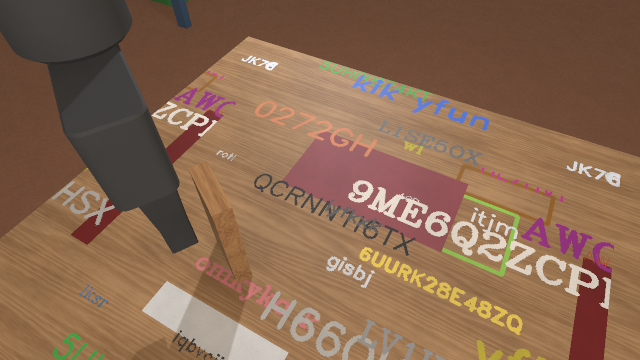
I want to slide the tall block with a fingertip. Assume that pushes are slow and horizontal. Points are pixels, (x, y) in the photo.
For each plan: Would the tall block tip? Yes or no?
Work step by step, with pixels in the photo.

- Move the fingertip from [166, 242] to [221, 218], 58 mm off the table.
Center of mass: [223, 226]
The push is 58 mm up, and the edge of the base is 7 mm past the center of mass.
Tipping takes table friction over about 0.1, and most tables have more.
Answer: Yes
